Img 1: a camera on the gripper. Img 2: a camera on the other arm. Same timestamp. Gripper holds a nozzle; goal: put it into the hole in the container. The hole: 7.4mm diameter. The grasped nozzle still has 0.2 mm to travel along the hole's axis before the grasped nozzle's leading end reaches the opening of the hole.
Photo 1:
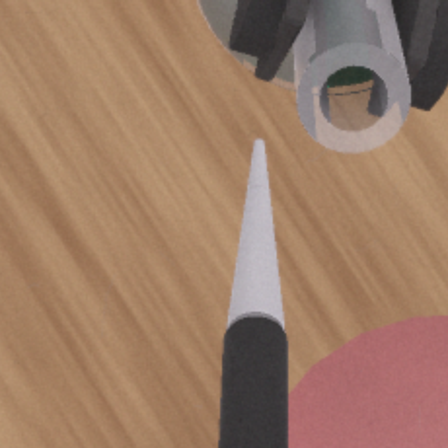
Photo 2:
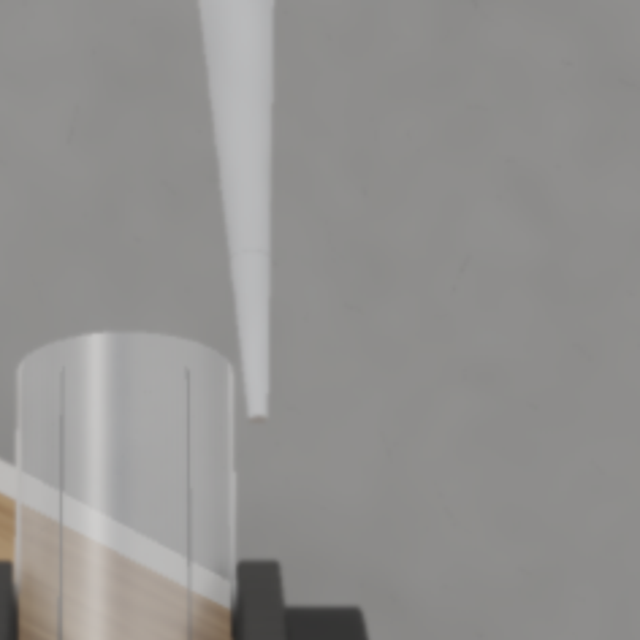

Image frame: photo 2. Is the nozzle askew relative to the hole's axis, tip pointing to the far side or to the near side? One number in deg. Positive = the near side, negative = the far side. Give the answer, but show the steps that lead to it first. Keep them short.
Tip at x=258, y=419
20 mm back along its center line: x=243, y=138
If it were straight, that would be at x=253, y=120
The difference has a component of 16.8 px to the far side
At about 7.61 px/mm, that's 16.8 / 7.61 = 2.2 mm
Its tail end leans asin(2.2 / 20) = 6° that way, so its tip points to the near side
Final answer: 6
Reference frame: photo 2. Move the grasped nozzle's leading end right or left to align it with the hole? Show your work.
Tip at x=258, y=419, hole at x=125, y=374
Gap along the axis ≈ 0.2 mm
Pushed straight in, it lands at x=258, y=422
Its miss has a component of 132.7 px right
Scale that way ≈ 16.97 px/mm
Offset = 132.7 / 16.97 = 7.8 mm
Final answer: left
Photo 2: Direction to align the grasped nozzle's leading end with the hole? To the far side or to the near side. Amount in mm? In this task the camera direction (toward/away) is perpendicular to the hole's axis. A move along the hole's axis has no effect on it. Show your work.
Photo 2: tip at x=258, y=419, hole at x=125, y=374
Photo 1: tip at x=259, y=143, hole at x=353, y=99
Let g be the gap along the axis, d the offset away from photo 2's camera, and s the offset to the right in photo 2
s ≈ 7.8 mm
In photo 2 it looks -2.7 mm out along the axis: 0.93 g - 0.37 d + 0.01 s = -2.7
In photo 1 it looks 3.0 mm out along the axis: 0.36 g + 0.81 d - 0.47 s = 3.0
Solving: g = 0.2 mm, d = 8.1 mm
Final answer: 8.1 mm to the near side
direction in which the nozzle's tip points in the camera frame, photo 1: [0.04, -0.65, 0.76]
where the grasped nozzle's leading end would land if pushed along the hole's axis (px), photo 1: x=259, y=142
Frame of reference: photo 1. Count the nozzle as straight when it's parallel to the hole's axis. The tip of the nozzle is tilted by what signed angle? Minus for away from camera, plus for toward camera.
+6°
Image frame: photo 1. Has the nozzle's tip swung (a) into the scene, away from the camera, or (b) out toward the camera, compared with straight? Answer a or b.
b
